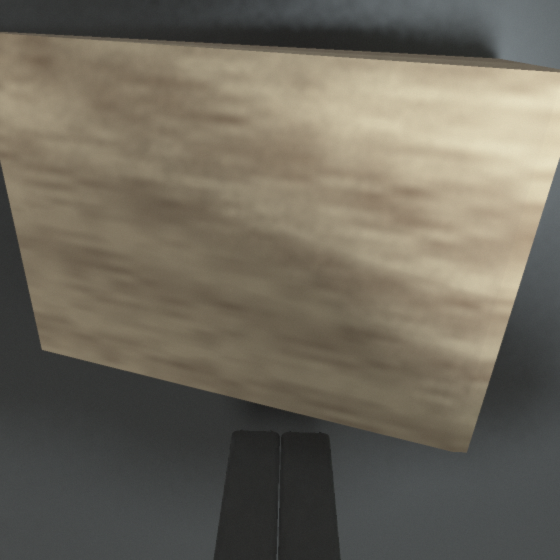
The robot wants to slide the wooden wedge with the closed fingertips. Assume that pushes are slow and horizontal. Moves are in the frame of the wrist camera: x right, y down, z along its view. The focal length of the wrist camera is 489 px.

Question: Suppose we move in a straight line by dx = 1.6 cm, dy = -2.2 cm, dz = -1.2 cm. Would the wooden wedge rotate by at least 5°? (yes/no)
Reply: yes

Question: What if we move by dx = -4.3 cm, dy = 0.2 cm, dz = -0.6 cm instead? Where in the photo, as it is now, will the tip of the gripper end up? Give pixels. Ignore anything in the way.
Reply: [19, 475]

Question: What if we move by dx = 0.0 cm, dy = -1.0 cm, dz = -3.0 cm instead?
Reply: [280, 452]
